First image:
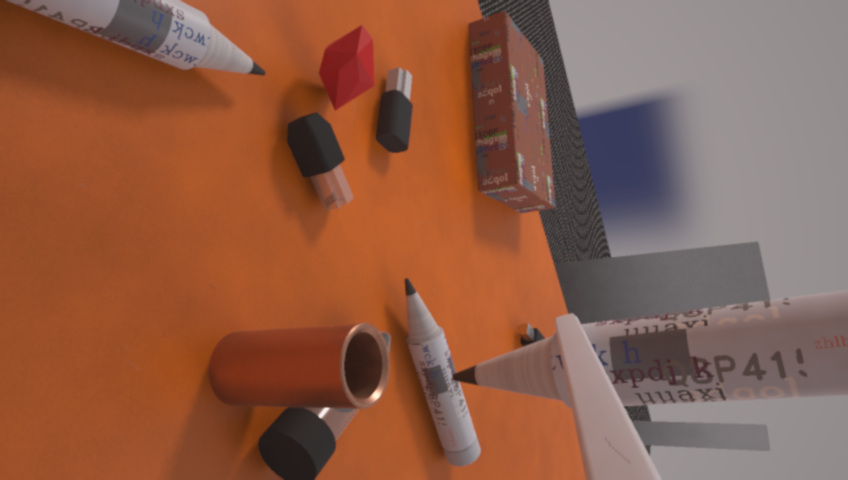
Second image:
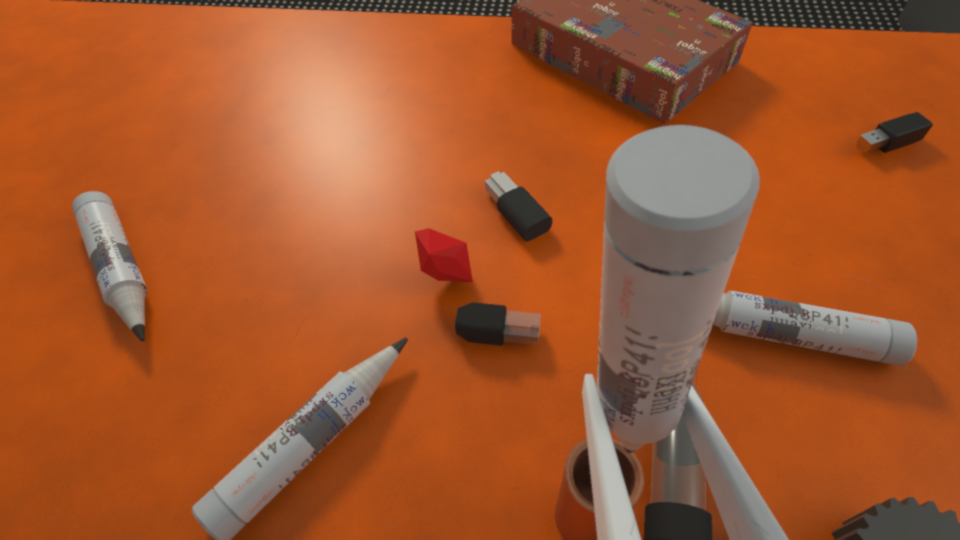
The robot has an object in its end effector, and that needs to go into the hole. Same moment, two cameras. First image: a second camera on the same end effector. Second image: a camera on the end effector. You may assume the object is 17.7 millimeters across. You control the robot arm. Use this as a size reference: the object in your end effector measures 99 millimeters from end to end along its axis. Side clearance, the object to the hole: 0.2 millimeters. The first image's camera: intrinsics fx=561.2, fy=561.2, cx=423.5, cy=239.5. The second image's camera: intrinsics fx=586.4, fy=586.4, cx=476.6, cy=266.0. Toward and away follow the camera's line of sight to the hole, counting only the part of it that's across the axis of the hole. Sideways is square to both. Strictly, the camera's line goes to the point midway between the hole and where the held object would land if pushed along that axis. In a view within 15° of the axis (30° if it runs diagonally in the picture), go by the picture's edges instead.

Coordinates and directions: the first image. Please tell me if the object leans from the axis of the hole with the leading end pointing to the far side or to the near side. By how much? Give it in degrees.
Far side, 4°
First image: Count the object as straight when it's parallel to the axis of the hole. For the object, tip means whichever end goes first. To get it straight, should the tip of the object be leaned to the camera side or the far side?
Lean it 4° to the camera side.
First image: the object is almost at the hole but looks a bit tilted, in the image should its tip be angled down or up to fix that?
its tip should be angled up.
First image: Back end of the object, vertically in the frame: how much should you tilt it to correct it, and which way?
4°, down
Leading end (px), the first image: [454, 377]
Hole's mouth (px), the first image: [367, 365]
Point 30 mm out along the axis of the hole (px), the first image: [466, 362]
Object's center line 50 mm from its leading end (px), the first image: [664, 358]
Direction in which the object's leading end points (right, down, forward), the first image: [-0.83, 0.20, 0.53]
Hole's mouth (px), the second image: [604, 473]
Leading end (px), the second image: [629, 449]
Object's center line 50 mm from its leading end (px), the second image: [646, 358]
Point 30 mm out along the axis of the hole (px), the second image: [619, 436]
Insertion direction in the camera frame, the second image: [0.05, 0.59, 0.80]
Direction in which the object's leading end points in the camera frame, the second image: [0.14, 0.59, 0.79]
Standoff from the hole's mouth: 0.026 m
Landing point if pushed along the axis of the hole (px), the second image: [614, 480]
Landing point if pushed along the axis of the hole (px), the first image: [368, 377]
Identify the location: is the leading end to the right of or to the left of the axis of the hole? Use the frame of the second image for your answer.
Right
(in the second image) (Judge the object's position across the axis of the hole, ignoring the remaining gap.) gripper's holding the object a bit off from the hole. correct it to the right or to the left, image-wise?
to the left
